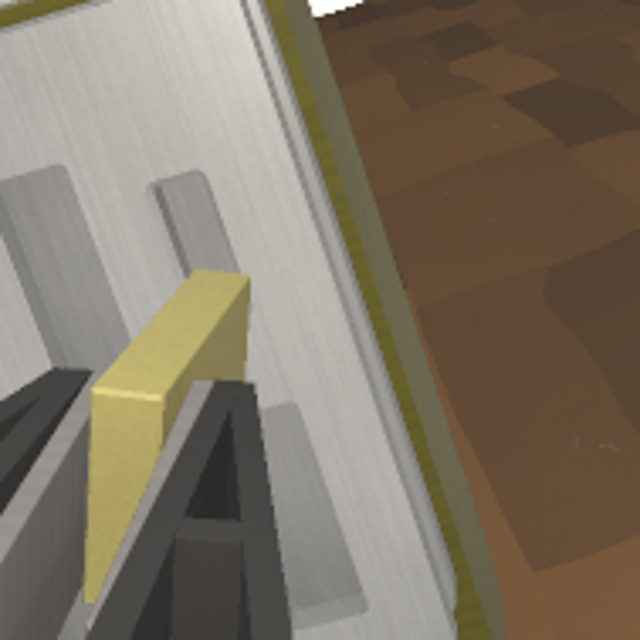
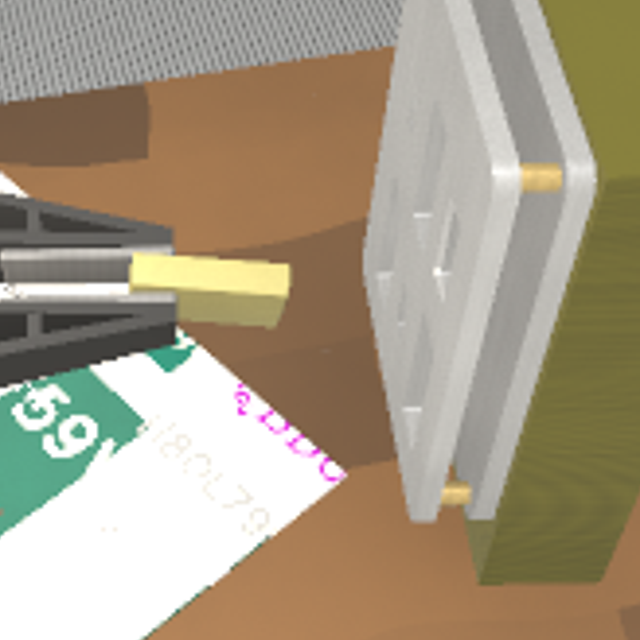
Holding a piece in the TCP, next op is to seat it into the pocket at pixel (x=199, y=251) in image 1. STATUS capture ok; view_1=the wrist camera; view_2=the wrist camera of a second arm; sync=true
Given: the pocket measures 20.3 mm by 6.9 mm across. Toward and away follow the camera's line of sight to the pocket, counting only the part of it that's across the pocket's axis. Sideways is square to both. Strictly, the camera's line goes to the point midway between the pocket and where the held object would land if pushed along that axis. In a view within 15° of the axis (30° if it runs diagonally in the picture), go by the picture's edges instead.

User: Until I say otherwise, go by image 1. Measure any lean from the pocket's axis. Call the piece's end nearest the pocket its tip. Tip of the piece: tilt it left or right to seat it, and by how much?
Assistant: Left by 6°
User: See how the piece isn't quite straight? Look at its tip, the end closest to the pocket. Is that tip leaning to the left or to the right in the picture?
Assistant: Right
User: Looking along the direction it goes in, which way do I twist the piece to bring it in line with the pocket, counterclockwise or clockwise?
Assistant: Twist it 21° counterclockwise.
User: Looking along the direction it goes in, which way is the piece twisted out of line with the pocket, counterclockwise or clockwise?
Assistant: It's twisted 21° clockwise out of line.
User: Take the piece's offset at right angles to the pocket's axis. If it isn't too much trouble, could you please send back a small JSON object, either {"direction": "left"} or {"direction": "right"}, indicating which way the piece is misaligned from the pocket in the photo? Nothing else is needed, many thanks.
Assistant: {"direction": "right"}
